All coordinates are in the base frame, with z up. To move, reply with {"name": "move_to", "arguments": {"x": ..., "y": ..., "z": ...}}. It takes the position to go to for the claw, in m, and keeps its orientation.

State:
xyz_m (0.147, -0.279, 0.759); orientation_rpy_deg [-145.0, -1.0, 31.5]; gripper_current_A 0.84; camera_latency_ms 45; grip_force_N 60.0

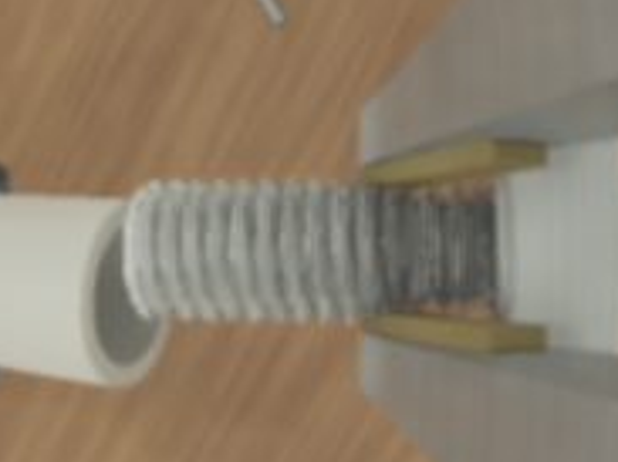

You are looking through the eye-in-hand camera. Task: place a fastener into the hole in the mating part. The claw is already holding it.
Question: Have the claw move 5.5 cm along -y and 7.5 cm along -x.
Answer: {"name": "move_to", "arguments": {"x": 0.072, "y": -0.334, "z": 0.759}}
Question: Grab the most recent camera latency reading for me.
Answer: 45 ms
